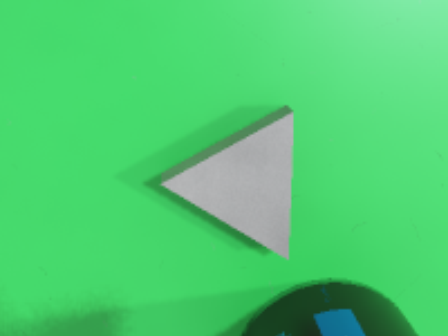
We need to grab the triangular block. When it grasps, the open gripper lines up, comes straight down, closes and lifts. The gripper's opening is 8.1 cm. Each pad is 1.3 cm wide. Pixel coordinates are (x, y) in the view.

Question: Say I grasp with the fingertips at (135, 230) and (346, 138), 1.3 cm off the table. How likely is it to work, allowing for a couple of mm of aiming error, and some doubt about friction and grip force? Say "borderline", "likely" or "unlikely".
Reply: borderline
